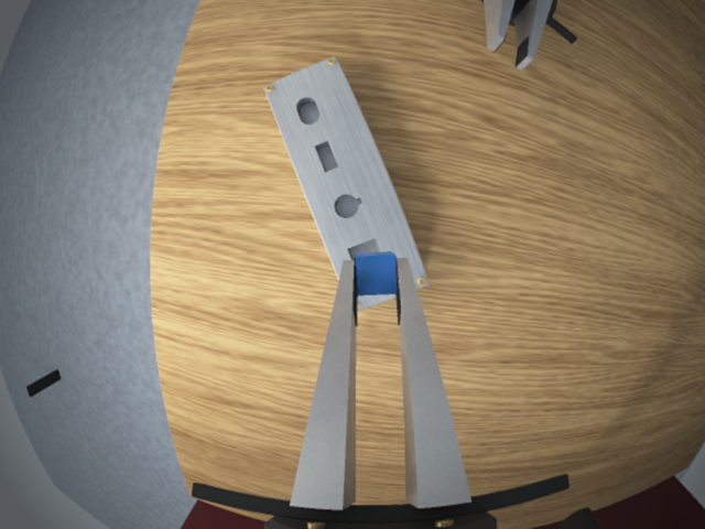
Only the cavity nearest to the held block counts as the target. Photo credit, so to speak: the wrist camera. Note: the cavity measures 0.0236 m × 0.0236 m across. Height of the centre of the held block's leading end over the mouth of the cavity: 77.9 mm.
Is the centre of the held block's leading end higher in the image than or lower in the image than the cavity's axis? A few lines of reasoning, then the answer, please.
Leading end at [374, 269], cavity at [366, 257]
Gap along the axis ≈ 77.9 mm
Pushed straight in, it lands at [374, 252]
Its miss has a component of 5.3 px toward the top of the picture
Scale that way ≈ 1.26 px/mm
Offset = 5.3 / 1.26 = 4.2 mm
Final answer: higher

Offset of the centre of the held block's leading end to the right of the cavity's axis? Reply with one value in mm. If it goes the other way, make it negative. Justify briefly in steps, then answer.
Leading end at [374, 269], cavity at [366, 257]
Gap along the axis ≈ 77.9 mm
Pushed straight in, it lands at [374, 252]
Its miss has a component of 7.9 px to the right
Scale that way ≈ 1.27 px/mm
Offset = 7.9 / 1.27 = 6.2 mm
Final answer: 6.2

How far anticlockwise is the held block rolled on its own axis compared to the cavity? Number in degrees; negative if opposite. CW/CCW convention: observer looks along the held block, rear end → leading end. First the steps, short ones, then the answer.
Across its leading end, its midline runs from [357, 269] to [391, 268]
Matched to the cavity, that would run from [358, 275] to [390, 262]
So it's rolled about 19° clockwise
Final answer: -19

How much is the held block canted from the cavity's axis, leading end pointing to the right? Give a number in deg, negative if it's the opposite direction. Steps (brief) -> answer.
Leading end at [374, 269]
20 mm back along its center line: [376, 274]
If it were straight, that would be at [374, 276]
The difference has a component of 1.3 px to the right
At about 2.14 px/mm, that's 1.3 / 2.14 = 0.6 mm
Its rear end leans asin(0.6 / 20) = 2° that way, so its leading end points to the left
Final answer: -2
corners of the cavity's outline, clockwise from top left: [347, 248], [375, 238], [385, 265], [358, 276]
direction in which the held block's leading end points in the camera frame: [0.03, -0.11, 0.99]
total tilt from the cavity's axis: 3 degrees
